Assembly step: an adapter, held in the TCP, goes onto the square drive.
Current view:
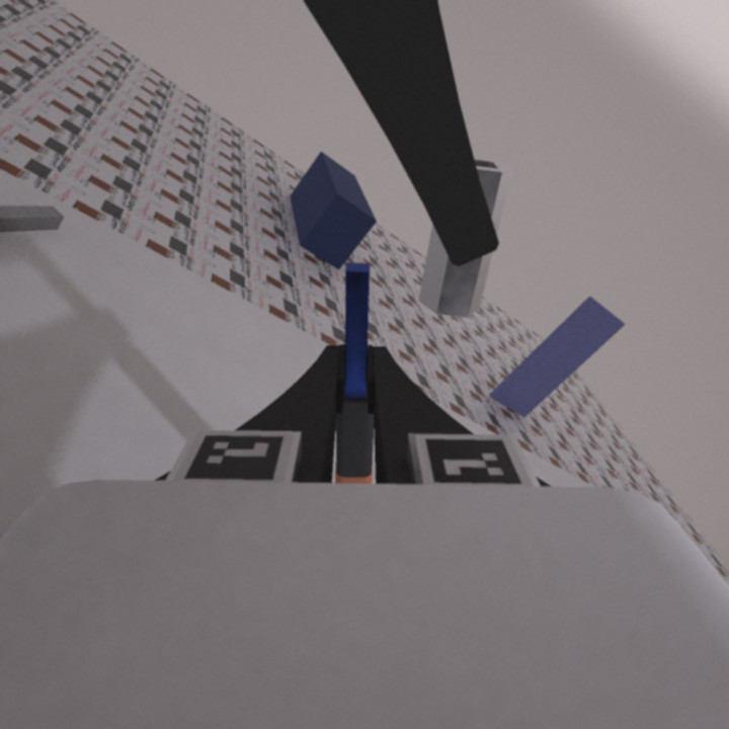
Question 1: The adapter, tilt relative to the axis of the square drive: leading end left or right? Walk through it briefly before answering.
Leading end at [448, 305]
30 mm back along its center line: [477, 169]
If it were straight, that would be at [463, 167]
The difference has a component of 15.0 px right
At about 5.04 px/mm, that's 15.0 / 5.04 = 3.0 mm
Its tail end leans asin(3.0 / 30) = 6° that way, so its leading end points left
Final answer: Left
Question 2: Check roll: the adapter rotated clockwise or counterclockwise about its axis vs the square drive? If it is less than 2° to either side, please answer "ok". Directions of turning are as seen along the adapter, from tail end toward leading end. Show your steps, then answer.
Across its leading end, its midline runs from [420, 302] to [477, 308]
Matched to the square drive, that would run from [420, 302] to [477, 308]
So it's rolled about 0°
Final answer: ok
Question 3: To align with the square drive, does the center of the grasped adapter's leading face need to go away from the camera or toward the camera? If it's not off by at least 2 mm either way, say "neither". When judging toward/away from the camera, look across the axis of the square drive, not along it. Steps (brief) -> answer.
Leading end at [448, 305], square drive at [357, 267]
Gap along the axis ≈ 0.8 mm
Pushed straight on, it lands at [448, 308]
Its miss has a component of 36.6 px toward the camera
Scale that way ≈ 1.59 px/mm
Offset = 36.6 / 1.59 = 23.0 mm
Final answer: Away
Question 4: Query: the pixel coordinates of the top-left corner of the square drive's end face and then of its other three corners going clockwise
[345, 262], [369, 263], [370, 271], [345, 271]
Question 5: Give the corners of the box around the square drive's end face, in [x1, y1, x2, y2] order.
[345, 262, 370, 271]
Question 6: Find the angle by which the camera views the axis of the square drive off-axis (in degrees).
69
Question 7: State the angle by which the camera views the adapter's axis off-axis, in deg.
67
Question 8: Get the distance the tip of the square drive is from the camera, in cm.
15.7 cm
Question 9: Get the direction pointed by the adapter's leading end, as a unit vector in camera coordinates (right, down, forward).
[-0.12, 0.86, 0.50]
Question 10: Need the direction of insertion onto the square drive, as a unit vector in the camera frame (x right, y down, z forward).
[-0.02, 0.86, 0.50]
